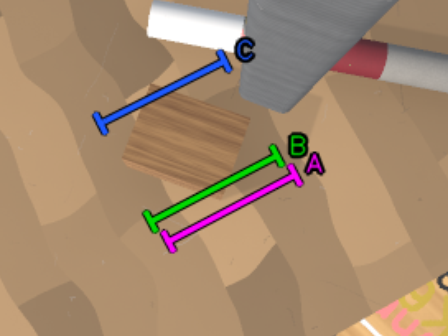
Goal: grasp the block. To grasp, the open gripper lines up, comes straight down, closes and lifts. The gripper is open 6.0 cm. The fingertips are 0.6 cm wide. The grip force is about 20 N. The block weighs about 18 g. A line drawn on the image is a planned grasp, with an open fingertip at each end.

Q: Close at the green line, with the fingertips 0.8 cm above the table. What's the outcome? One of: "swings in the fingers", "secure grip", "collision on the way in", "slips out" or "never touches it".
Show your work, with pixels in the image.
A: Open fingertips: [150, 221] and [277, 155]
Way in: clear.
The fingers overlap it by 1.3 cm from their tips.
They meet a corner or a slope.
That's too steep for friction to hold.
Answer: slips out
